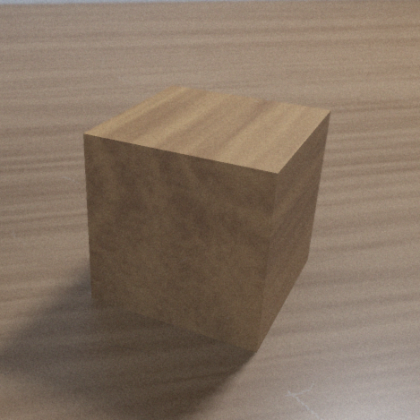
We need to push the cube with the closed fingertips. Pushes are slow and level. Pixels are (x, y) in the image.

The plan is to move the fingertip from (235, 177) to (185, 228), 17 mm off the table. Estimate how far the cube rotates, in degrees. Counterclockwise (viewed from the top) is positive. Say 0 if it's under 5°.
23
